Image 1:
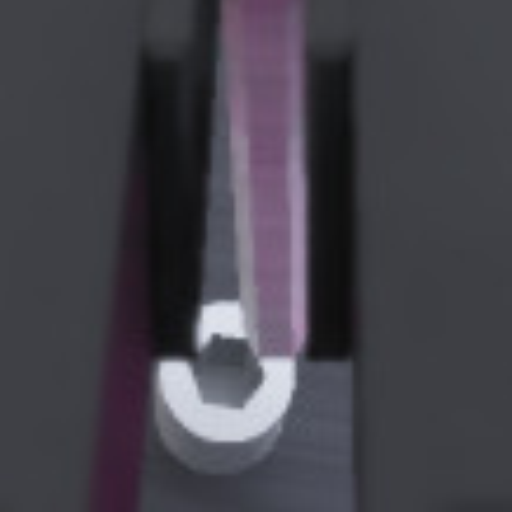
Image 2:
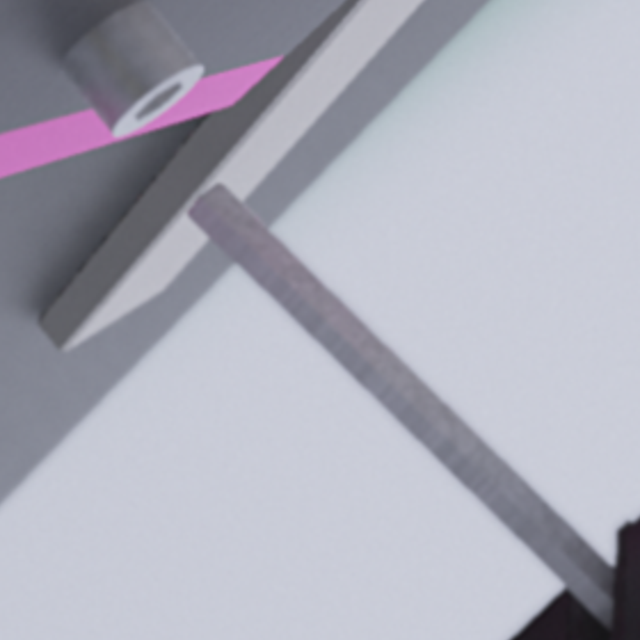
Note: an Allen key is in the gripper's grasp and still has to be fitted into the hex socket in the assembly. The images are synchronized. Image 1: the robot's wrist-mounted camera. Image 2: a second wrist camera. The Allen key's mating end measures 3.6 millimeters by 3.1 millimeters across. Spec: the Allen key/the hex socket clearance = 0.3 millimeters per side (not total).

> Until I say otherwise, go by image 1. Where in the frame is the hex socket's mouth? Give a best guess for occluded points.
(227, 371)
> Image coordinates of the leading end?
(276, 331)
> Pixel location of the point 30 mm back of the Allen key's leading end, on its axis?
(267, 56)
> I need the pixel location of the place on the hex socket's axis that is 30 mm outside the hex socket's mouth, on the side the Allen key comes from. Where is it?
(286, 132)
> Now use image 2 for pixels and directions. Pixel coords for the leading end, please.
(204, 198)
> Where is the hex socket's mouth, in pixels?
(158, 101)
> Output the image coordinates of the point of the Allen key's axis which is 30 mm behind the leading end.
(525, 512)
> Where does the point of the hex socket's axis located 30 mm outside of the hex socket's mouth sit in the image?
(447, 452)
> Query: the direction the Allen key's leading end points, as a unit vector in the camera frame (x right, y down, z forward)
[-0.71, -0.70, -0.05]
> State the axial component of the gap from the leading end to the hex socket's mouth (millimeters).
7 mm
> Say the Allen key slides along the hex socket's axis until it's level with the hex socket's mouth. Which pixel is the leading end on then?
(139, 119)
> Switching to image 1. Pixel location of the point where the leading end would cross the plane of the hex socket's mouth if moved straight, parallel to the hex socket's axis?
(263, 376)
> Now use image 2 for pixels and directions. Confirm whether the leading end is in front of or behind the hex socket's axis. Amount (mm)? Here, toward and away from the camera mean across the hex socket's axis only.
behind, 1 mm
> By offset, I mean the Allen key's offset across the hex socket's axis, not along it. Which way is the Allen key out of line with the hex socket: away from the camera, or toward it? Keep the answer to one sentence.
It is out of line away from the camera.
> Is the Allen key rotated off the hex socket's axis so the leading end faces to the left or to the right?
left
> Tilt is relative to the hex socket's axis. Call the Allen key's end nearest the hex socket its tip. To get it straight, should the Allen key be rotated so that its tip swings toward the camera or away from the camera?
Toward the camera
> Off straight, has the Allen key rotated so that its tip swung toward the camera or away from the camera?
Away from the camera
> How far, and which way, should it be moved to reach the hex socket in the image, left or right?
2 mm right
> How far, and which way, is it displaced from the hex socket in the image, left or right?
2 mm left
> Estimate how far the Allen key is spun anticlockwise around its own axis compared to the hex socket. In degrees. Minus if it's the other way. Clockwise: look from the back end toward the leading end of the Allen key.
+6.9
